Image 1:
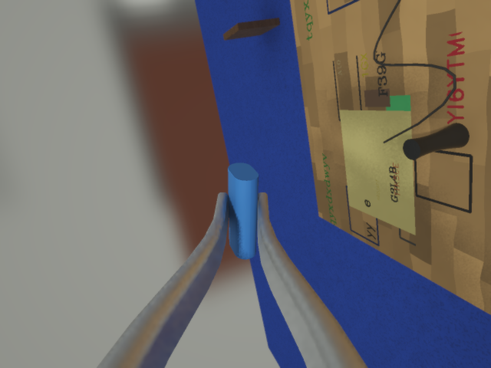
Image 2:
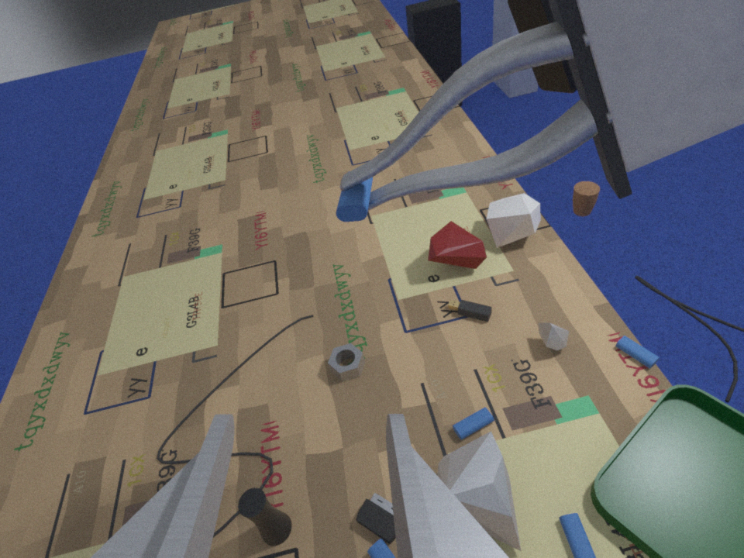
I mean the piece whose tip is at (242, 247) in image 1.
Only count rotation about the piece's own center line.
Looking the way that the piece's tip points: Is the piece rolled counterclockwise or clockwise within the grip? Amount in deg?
23.0 degrees counterclockwise
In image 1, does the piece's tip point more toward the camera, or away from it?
Away
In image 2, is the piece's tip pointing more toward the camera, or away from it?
Toward
